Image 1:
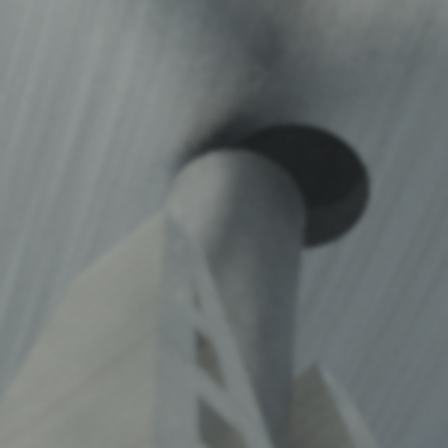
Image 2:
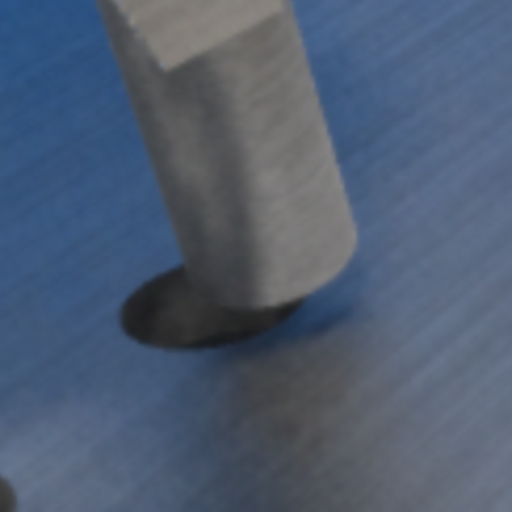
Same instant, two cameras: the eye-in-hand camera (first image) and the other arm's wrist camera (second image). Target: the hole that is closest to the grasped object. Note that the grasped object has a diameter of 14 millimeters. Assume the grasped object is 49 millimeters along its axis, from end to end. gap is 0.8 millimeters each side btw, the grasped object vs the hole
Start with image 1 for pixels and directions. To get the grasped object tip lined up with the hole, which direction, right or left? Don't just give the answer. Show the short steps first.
Tip at [234, 214], hole at [294, 188]
Gap along the axis ≈ 4.4 mm
Pushed straight in, it lands at [239, 190]
Its miss has a component of 53.9 px left
Scale that way ≈ 9.75 px/mm
Offset = 53.9 / 9.75 = 5.5 mm
Final answer: Right

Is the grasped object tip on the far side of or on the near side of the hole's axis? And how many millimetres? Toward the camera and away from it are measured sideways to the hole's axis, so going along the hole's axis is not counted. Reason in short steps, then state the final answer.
Image 1: tip at [234, 214], hole at [294, 188]
Image 2: tip at [273, 253], hole at [214, 300]
Let g be the gap along the axis, d the offset away from image 1's camera, and s the offset to the right in image 1
s ≈ -5.5 mm
In image 1 it looks 3.3 mm out along the axis: 0.55 g + 0.83 d + 0.03 s = 3.3
In image 2 it looks 2.9 mm out along the axis: 0.88 g + 0.4 d + 0.27 s = 2.9
Solving: g = 4.4 mm, d = 1.2 mm
Final answer: Far side, 1.2 mm

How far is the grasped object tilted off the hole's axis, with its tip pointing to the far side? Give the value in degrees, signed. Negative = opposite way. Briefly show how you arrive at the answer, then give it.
Tip at [234, 214]
10 mm back along its center line: [226, 258]
If it were straight, that would be at [223, 273]
The difference has a component of 14.5 px to the near side
At about 8.41 px/mm, that's 14.5 / 8.41 = 1.7 mm
Its rear end leans asin(1.7 / 10) = 10° that way, so its tip points to the far side
Final answer: +10
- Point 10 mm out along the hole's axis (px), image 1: [286, 245]
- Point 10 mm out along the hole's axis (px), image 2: [195, 195]
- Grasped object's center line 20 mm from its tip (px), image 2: [212, 56]
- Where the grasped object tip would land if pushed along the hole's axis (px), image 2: [281, 299]

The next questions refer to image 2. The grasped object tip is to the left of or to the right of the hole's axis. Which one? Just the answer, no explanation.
Right

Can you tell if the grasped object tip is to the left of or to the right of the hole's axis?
Right
